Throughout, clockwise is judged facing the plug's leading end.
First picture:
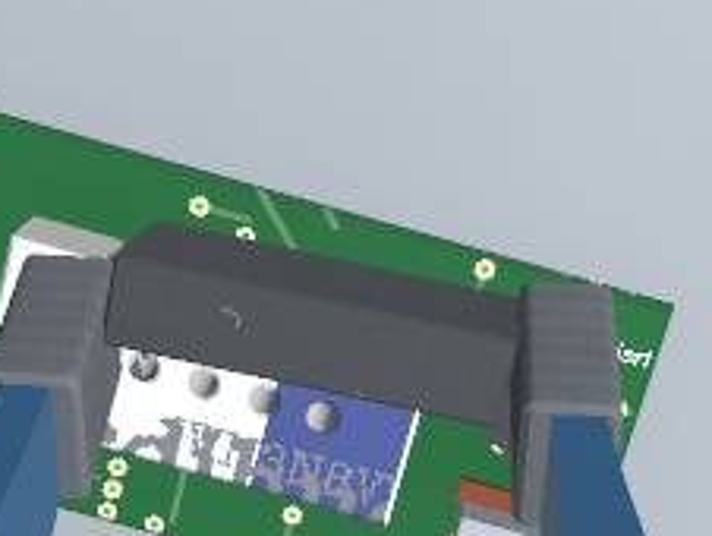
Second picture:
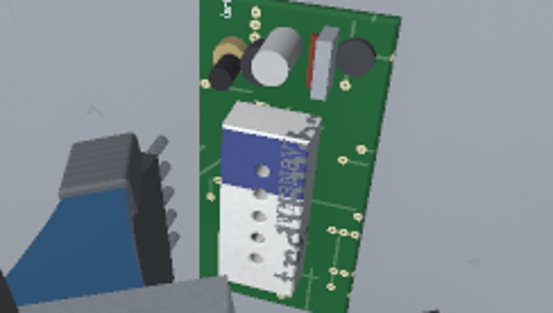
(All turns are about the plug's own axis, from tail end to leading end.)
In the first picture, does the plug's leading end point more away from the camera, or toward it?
Away
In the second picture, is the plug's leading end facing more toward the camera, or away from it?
Away
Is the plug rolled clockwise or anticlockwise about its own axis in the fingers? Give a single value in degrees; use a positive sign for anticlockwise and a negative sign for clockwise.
9
